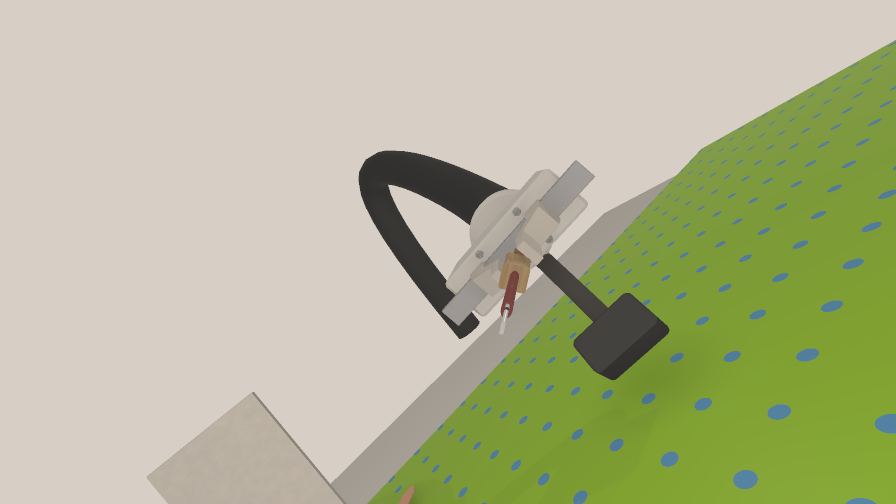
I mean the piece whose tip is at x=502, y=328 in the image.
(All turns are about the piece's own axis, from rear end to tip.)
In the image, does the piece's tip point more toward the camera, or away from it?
Toward
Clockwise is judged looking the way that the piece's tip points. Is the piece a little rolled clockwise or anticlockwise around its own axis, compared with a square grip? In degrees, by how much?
29.8° clockwise
